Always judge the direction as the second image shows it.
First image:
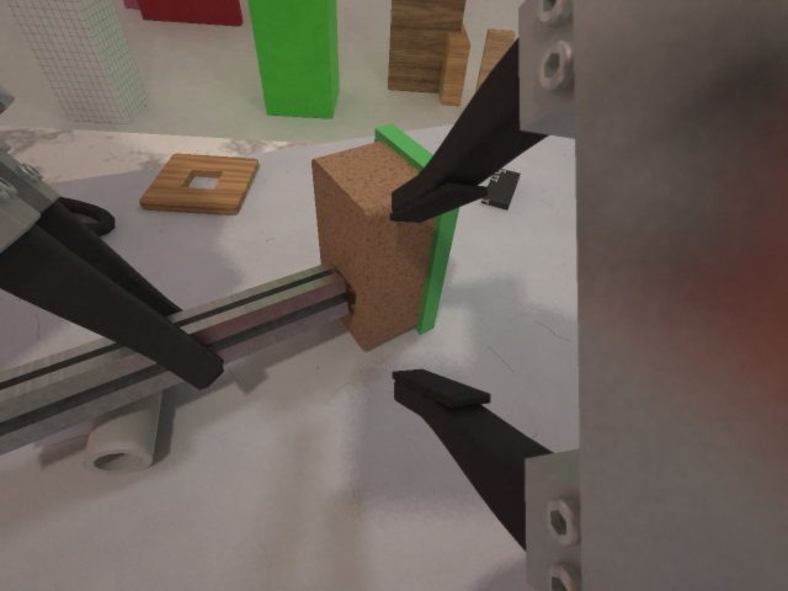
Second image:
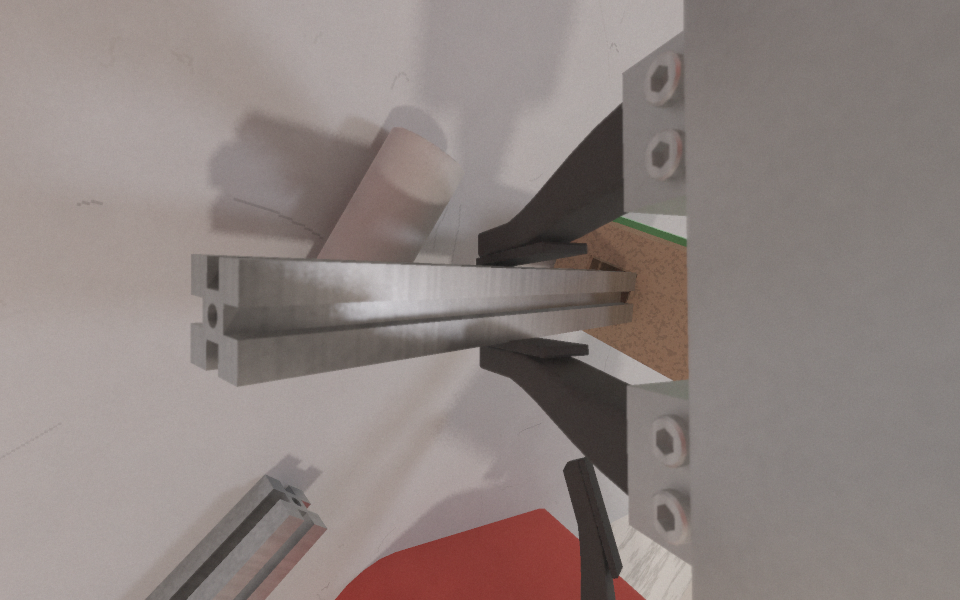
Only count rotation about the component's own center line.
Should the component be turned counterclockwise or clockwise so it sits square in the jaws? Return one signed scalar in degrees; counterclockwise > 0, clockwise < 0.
7
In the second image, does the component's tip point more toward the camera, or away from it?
away
